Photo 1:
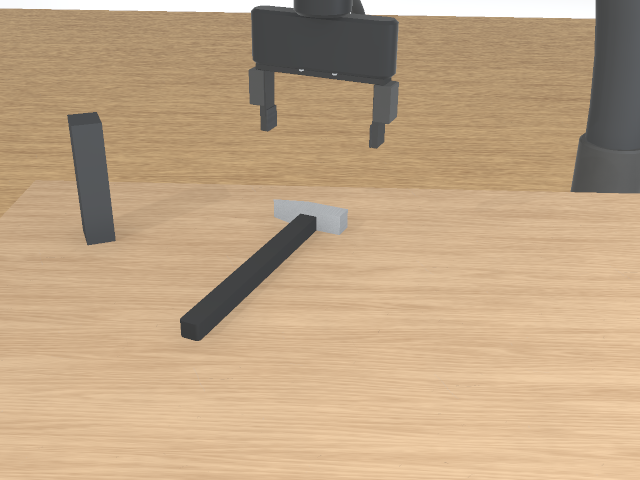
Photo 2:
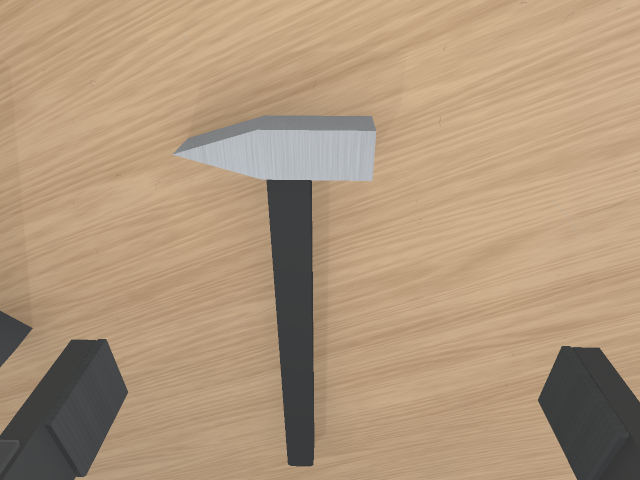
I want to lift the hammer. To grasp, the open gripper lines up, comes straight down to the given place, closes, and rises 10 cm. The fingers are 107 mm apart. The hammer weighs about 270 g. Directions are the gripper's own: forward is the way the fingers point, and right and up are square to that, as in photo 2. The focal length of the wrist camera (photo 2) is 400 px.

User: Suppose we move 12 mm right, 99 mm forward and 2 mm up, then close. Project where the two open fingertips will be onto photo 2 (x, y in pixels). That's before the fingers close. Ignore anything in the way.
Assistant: [240, 191] and [476, 192]

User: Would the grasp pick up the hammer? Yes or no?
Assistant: Yes
